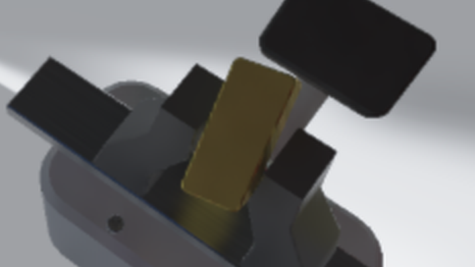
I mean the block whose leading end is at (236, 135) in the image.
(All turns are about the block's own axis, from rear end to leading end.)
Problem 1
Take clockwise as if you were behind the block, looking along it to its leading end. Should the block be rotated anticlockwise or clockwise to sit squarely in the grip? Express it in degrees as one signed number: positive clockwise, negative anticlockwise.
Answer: -11
